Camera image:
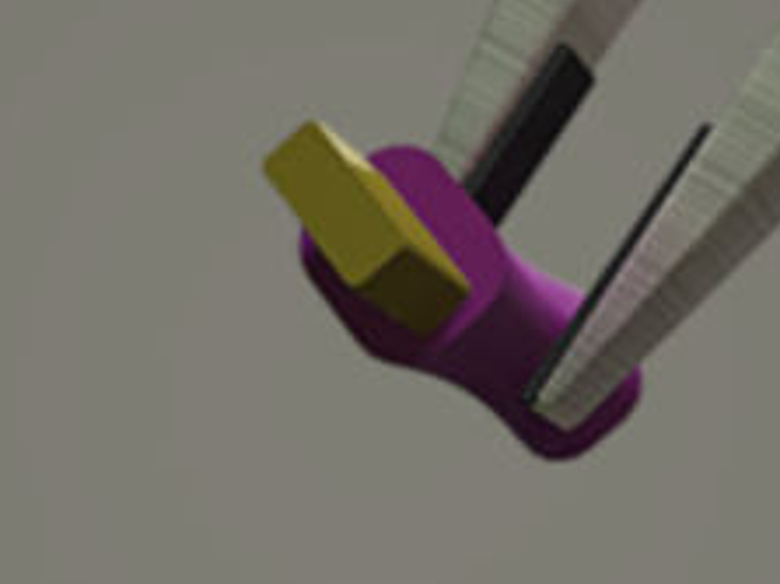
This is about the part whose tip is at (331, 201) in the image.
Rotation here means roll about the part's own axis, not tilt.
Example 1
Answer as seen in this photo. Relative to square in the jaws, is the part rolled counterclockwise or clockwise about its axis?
clockwise

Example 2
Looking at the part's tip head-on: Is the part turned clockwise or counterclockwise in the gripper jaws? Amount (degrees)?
16 deg clockwise

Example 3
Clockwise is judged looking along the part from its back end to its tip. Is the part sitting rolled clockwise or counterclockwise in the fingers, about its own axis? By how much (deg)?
16 deg counterclockwise

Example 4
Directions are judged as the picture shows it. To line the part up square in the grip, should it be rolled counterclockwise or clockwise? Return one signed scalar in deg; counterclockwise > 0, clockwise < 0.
16
